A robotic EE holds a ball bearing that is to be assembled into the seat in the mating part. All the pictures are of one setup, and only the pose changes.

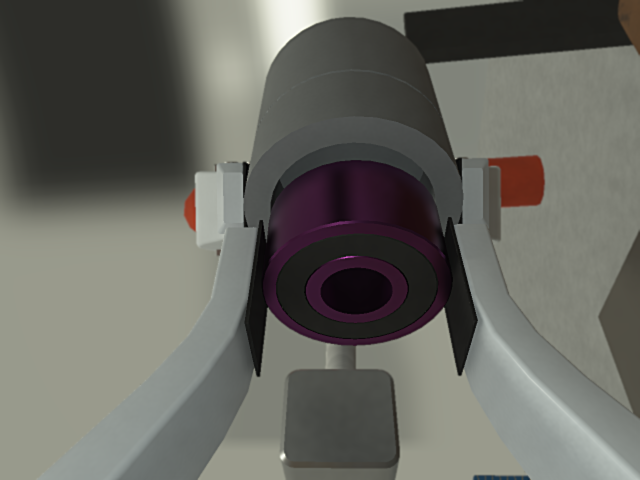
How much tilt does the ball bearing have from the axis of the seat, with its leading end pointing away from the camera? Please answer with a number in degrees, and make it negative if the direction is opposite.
0

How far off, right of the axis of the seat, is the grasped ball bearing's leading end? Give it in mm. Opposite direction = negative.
0.0

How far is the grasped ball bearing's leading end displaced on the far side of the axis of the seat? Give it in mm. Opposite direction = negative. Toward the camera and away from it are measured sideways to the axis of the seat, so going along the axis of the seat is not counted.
0.0

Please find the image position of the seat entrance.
x=352, y=212

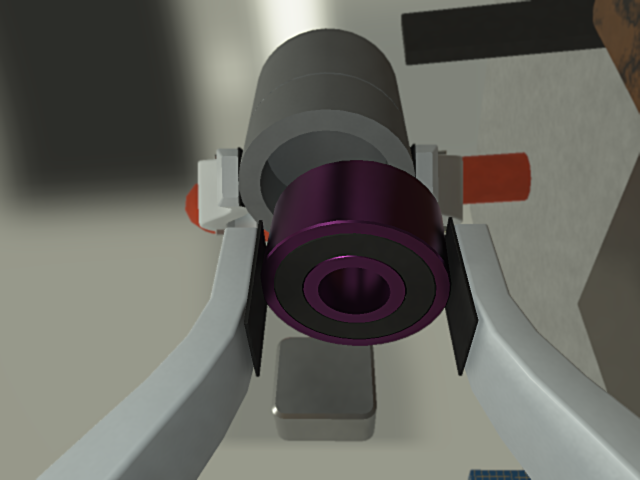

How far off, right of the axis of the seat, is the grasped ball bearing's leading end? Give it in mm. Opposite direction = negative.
6.5

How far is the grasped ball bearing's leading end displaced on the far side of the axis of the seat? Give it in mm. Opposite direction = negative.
-11.7

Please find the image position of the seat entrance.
x=326, y=188

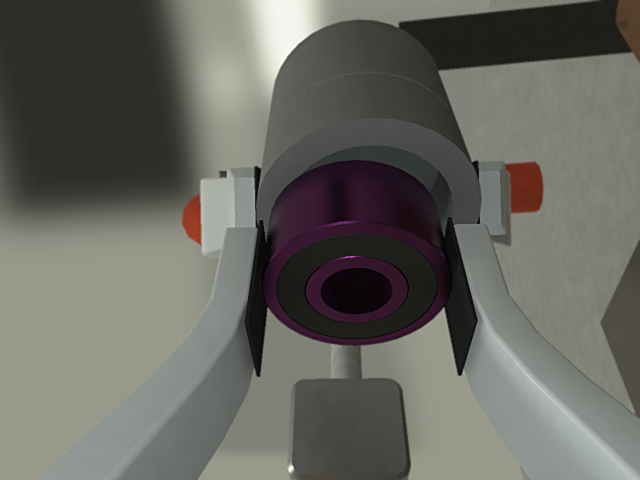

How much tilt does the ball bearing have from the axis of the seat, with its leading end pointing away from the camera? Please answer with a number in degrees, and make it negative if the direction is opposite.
-1

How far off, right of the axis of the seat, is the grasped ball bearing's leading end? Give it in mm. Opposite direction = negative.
-3.0

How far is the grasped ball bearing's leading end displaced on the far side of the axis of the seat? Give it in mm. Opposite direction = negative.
0.7

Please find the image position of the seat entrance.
x=367, y=217
